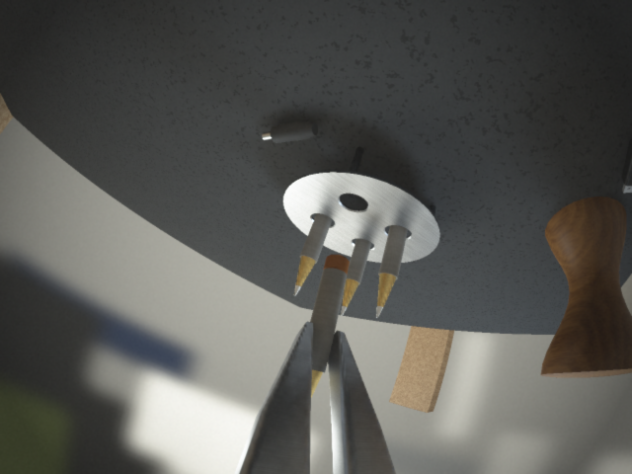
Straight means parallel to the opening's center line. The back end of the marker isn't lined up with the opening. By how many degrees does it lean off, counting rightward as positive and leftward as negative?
+5.0°
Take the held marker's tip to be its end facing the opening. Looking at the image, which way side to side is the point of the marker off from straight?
Left
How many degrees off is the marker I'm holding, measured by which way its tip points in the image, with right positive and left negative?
-5.0°
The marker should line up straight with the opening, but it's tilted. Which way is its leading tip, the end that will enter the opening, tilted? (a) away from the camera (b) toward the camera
a
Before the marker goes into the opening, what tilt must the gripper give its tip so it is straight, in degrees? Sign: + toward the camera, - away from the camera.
+6.2°
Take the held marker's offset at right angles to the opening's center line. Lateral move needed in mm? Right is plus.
-1.5 mm
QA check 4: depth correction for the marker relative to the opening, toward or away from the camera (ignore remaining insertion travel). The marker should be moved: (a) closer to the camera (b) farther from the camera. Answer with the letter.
b
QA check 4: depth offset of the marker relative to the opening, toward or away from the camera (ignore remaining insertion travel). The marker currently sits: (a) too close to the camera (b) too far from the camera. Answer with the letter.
a
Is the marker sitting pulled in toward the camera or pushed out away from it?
Pulled in toward the camera, 4.0 mm.
